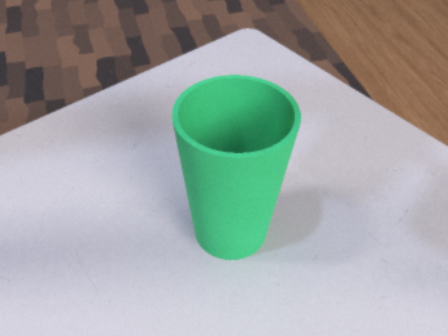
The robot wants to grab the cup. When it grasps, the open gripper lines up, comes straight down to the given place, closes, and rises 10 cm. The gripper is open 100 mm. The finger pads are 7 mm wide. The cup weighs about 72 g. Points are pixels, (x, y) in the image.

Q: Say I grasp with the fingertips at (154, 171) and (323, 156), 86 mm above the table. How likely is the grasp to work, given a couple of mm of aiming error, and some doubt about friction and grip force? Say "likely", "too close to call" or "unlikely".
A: too close to call
